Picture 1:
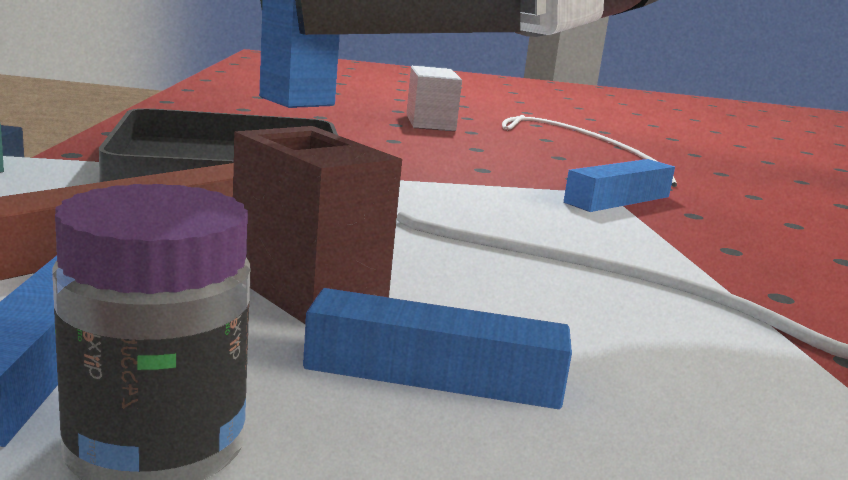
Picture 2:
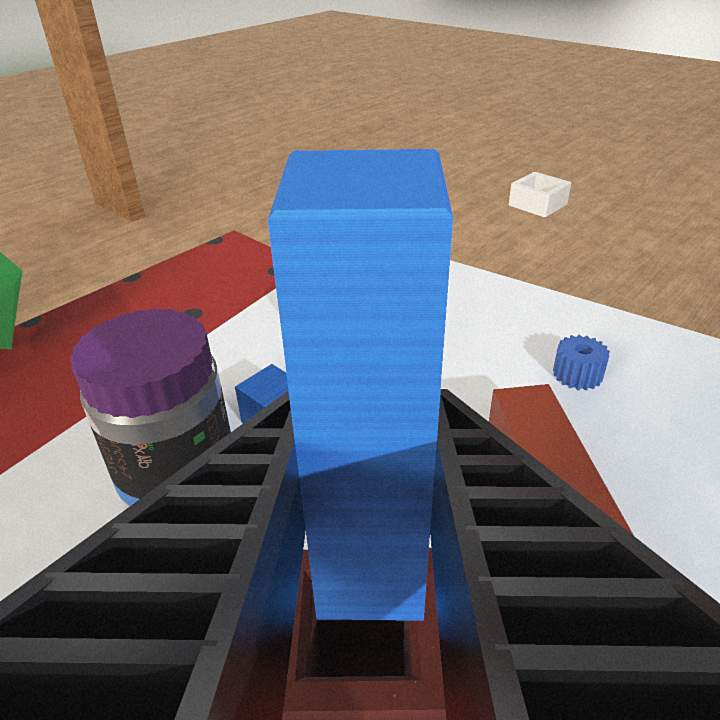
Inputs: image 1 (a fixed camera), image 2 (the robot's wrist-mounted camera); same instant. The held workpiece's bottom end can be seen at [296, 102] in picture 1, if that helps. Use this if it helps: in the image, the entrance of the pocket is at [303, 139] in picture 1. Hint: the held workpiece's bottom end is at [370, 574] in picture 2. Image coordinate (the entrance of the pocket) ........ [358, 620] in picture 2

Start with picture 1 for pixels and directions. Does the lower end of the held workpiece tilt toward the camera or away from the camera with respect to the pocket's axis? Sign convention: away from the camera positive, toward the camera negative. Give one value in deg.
0
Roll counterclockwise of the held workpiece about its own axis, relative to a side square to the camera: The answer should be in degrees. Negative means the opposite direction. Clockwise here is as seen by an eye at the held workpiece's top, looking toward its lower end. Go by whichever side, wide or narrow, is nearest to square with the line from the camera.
33
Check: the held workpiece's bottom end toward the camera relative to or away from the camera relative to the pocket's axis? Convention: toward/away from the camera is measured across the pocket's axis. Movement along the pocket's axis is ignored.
away
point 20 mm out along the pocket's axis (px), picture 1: [306, 85]
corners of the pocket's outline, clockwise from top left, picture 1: [263, 135], [310, 131], [344, 144], [296, 148]
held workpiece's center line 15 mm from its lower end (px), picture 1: [299, 60]
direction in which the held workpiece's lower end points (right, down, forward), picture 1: [-0.10, 0.94, 0.32]
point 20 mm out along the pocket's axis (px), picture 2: [355, 564]
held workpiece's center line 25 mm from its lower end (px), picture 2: [368, 490]
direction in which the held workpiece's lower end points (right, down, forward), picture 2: [0.02, 0.80, 0.60]
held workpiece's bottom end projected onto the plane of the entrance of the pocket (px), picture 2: [371, 611]
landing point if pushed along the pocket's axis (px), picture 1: [295, 138]
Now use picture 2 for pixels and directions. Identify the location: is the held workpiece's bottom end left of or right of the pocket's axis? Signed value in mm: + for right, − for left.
2.8
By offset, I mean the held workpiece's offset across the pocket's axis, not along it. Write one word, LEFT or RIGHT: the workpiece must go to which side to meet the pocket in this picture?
LEFT
